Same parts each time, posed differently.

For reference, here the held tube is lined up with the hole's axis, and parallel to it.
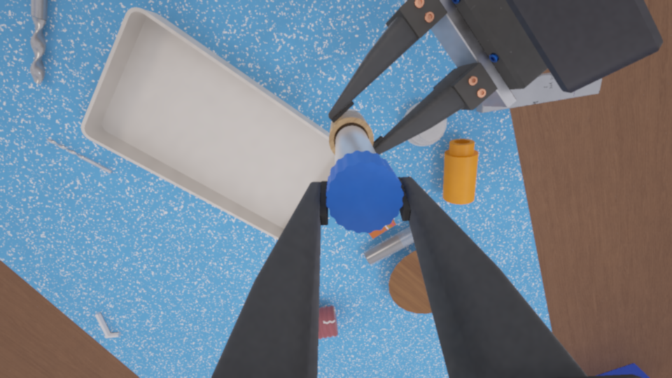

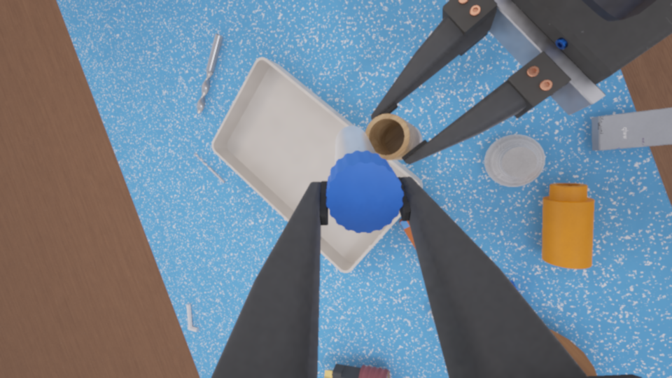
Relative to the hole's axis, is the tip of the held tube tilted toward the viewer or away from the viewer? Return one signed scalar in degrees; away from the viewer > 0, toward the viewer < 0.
26.6
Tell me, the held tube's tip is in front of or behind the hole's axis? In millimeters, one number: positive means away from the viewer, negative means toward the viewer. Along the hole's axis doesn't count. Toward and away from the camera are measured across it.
16
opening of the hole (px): [386, 137]
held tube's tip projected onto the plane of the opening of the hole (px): [356, 142]
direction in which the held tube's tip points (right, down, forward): [-0.01, -0.35, 0.94]

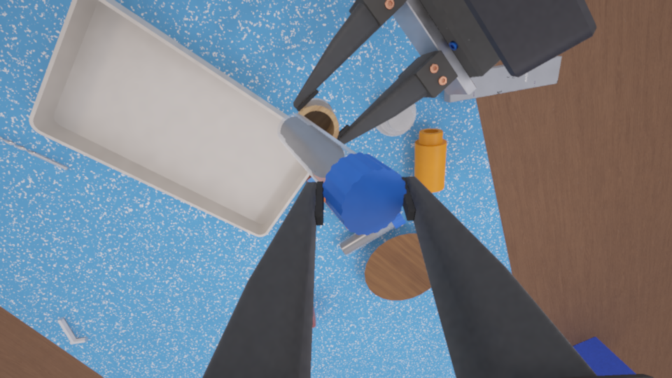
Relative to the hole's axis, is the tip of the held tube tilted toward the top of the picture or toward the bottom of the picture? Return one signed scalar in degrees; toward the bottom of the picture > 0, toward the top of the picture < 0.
-5.6
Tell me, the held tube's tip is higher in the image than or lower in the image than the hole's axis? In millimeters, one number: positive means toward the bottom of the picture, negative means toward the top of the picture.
-1
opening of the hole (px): [316, 128]
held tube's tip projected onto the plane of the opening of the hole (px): [295, 126]
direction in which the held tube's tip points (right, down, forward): [-0.43, -0.42, 0.80]

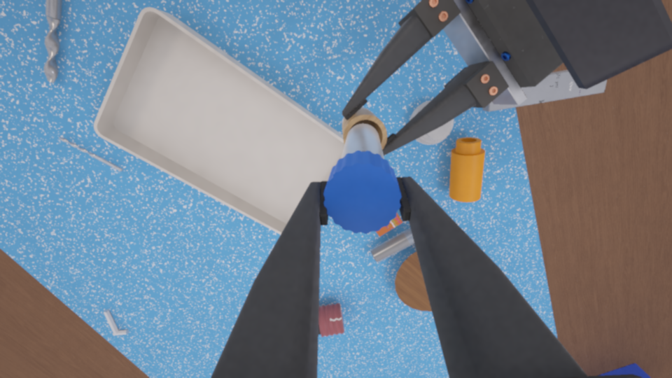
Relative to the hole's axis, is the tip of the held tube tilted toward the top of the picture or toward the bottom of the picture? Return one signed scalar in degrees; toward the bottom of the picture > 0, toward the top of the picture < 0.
-1.1
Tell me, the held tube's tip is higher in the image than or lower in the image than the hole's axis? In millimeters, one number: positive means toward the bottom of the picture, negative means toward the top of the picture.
0
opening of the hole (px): [365, 137]
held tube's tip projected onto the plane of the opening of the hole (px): [361, 137]
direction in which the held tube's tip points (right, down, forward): [0.08, -0.37, 0.93]
